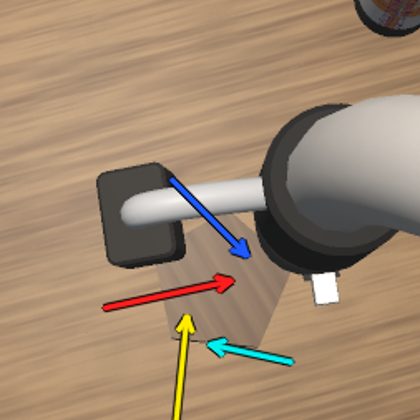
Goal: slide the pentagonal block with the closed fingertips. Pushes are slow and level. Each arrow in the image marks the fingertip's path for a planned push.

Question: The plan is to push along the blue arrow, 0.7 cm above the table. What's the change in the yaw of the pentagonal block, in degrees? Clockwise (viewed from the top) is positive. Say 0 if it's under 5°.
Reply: 34
